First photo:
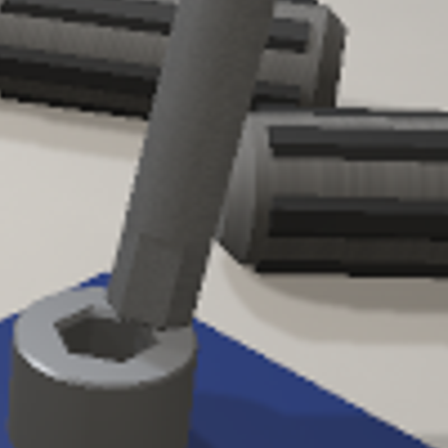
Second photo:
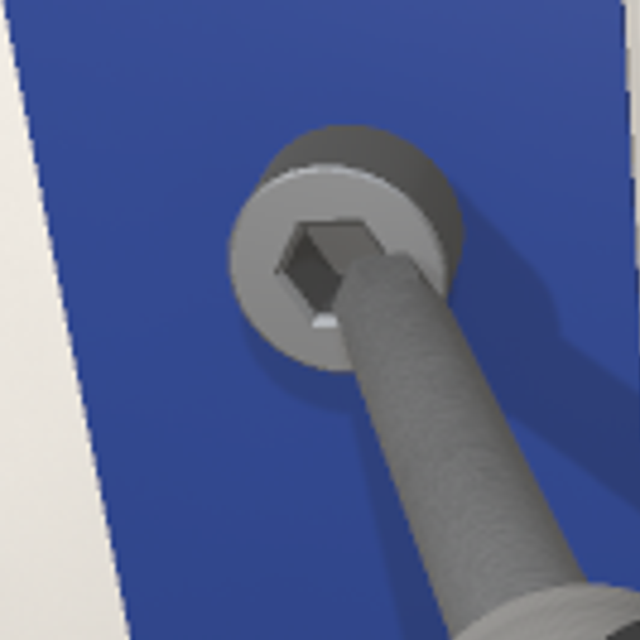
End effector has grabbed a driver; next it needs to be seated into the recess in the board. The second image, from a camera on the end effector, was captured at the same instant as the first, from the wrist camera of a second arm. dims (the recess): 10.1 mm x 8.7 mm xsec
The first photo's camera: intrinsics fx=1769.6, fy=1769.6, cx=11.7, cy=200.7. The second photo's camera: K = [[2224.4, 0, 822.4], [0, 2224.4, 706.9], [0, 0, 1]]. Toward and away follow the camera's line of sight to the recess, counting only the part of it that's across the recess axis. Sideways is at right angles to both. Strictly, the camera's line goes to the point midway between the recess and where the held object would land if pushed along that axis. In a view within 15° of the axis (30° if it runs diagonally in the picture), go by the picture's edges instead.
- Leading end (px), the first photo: (146, 316)
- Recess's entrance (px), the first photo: (105, 333)
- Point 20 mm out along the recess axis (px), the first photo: (119, 167)
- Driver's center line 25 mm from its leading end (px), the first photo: (203, 94)
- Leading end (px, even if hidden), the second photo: (384, 297)
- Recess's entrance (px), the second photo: (337, 273)
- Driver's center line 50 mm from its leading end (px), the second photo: (475, 509)
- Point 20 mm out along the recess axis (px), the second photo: (297, 359)
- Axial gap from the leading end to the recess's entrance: 1.3 mm
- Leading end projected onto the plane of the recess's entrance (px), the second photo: (386, 292)
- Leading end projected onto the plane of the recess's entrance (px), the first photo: (145, 327)

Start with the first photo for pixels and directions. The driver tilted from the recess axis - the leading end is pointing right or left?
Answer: Left

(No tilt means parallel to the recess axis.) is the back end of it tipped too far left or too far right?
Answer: right

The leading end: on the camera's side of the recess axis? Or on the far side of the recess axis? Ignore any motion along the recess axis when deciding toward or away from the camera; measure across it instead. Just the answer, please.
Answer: Far side

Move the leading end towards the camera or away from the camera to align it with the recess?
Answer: Towards

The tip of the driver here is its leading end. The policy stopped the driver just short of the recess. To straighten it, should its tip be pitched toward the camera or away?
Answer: Its tip should be pitched away from the camera.

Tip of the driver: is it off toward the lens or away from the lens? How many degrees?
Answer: Toward the lens, 14.1°
